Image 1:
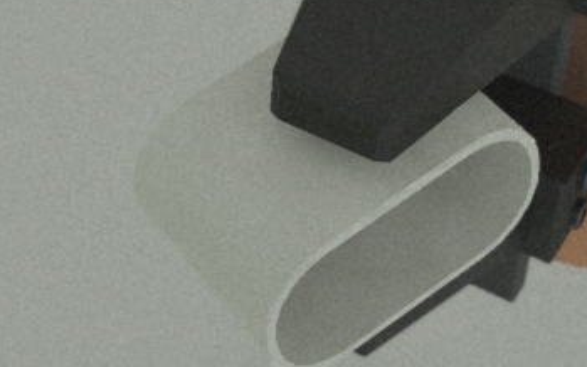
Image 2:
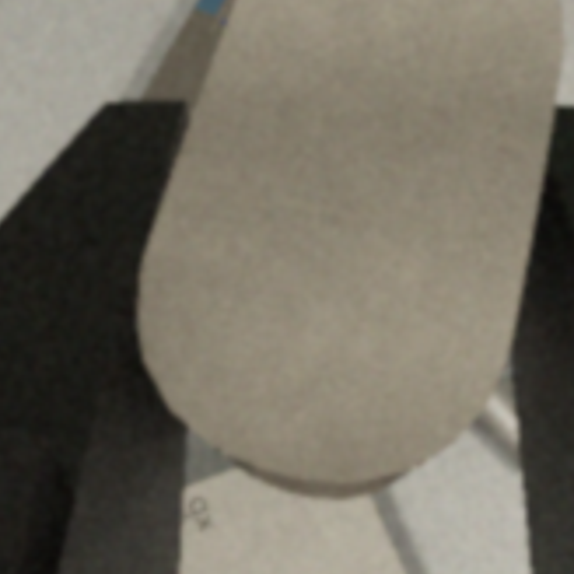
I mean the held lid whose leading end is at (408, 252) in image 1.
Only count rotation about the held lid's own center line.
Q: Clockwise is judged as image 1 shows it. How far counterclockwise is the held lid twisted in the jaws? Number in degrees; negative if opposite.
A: 14.4
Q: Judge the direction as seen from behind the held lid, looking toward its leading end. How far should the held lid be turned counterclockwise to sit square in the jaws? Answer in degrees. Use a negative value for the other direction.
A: 14.4
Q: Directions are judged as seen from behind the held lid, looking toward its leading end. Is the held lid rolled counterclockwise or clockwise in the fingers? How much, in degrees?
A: Clockwise, 14.4 degrees
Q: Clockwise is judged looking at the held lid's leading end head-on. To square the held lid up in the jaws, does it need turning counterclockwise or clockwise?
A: Clockwise
